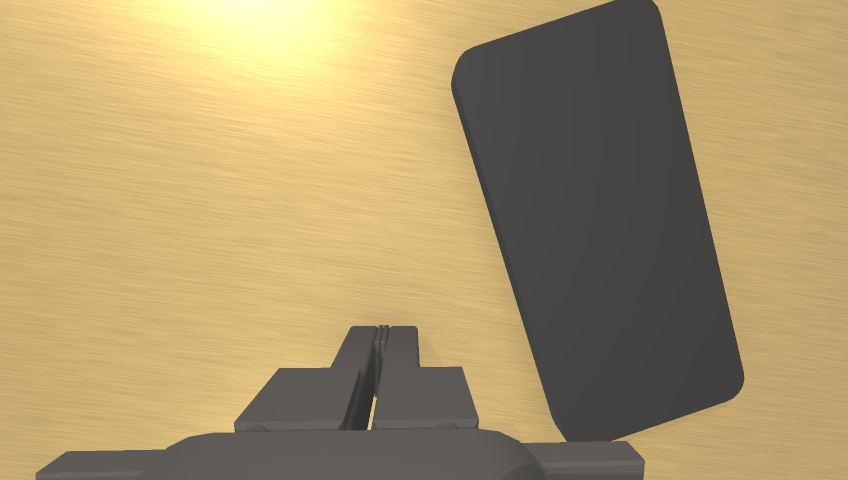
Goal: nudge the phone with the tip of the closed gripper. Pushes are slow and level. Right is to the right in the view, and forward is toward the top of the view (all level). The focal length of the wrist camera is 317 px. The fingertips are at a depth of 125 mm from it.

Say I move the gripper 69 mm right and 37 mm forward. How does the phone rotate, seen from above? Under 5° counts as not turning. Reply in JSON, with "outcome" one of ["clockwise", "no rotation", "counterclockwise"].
{"outcome": "no rotation"}
